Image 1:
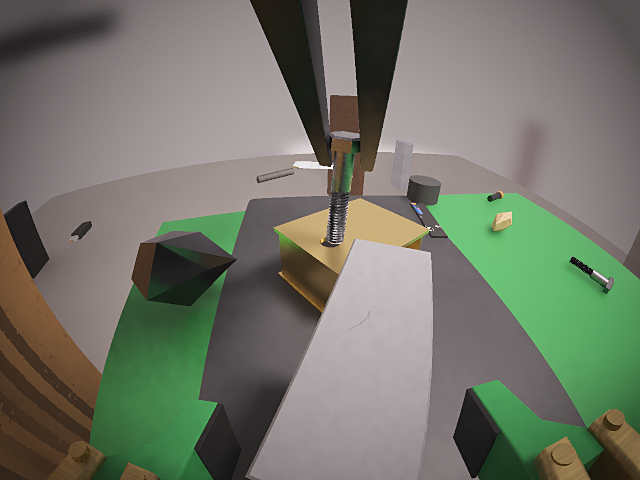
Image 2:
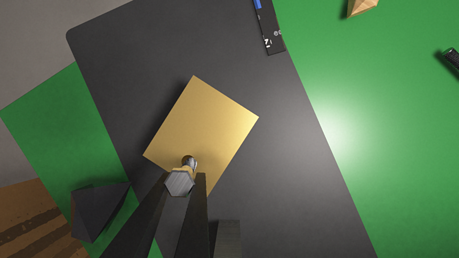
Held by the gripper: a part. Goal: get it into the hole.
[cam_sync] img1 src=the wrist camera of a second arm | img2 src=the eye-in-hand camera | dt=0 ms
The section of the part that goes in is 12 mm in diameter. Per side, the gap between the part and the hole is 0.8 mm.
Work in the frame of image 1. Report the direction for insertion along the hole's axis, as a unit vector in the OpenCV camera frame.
[-0.03, 0.85, 0.53]

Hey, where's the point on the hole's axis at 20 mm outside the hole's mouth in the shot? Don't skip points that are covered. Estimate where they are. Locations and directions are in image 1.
[331, 215]

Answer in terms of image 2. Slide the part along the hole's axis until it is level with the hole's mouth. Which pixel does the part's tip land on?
[191, 162]

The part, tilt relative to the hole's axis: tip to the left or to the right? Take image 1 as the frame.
left

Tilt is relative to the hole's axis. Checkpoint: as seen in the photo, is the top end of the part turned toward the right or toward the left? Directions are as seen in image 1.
right

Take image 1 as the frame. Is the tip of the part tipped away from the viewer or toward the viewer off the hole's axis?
away

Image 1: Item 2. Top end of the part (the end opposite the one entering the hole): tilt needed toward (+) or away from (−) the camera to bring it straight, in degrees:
-3°

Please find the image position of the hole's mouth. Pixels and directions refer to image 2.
[188, 161]

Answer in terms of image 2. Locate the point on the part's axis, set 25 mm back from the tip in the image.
[187, 169]

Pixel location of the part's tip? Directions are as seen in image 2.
[190, 163]

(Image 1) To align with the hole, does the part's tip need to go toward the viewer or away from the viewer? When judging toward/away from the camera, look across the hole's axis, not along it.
away

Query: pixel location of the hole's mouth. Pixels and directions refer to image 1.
[330, 242]

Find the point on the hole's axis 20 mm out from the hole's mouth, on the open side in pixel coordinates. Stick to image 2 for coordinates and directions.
[183, 165]

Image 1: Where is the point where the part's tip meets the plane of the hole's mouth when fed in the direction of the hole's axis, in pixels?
[334, 243]

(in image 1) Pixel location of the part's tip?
[334, 239]

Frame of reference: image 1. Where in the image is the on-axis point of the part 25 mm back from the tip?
[338, 205]
